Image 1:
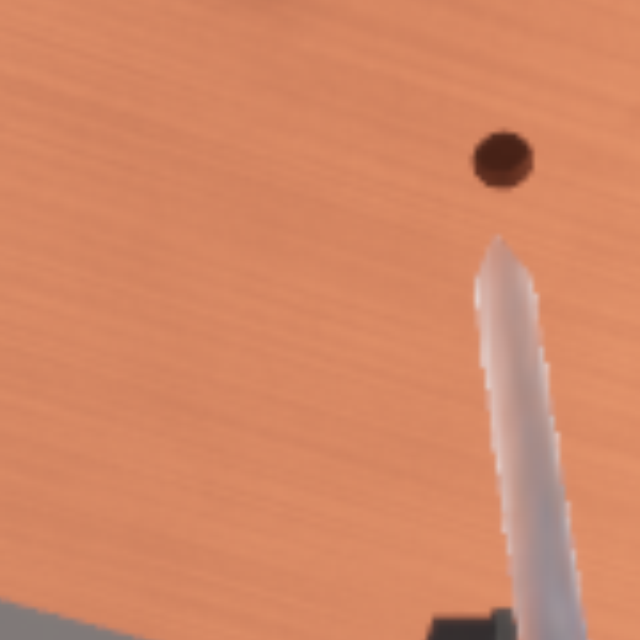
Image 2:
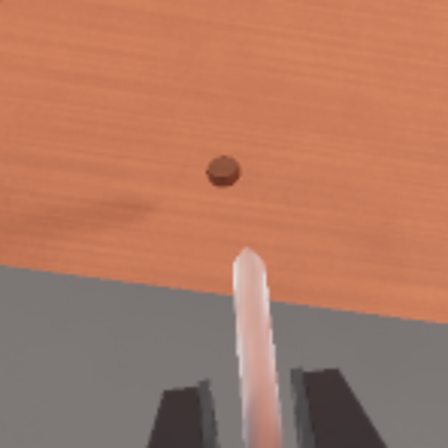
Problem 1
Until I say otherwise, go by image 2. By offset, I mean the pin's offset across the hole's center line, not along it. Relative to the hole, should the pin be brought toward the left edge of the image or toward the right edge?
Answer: It should be brought toward the left edge.

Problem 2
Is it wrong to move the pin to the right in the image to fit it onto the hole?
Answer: Yes

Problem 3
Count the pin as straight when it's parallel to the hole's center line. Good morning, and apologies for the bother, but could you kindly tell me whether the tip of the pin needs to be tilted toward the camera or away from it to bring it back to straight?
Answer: Toward

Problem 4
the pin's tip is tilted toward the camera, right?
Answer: no

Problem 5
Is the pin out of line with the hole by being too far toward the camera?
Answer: No

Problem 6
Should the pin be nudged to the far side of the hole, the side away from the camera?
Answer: No

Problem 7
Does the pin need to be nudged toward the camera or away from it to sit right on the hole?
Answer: Toward it
